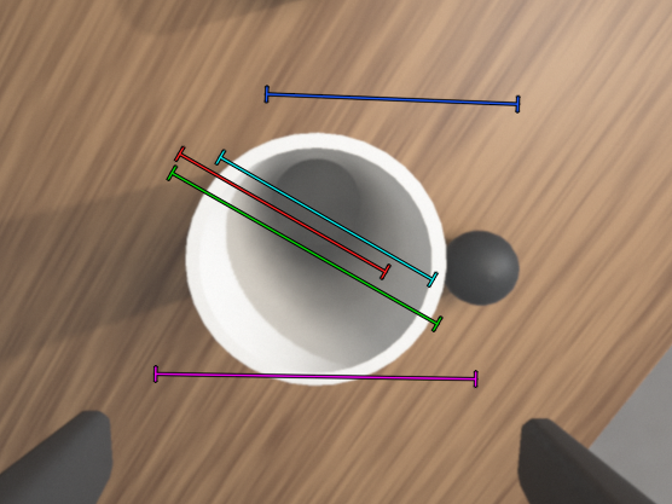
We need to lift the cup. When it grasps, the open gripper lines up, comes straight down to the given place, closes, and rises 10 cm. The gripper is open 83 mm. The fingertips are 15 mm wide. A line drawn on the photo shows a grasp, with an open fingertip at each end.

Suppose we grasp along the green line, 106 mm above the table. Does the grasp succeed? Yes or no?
Yes
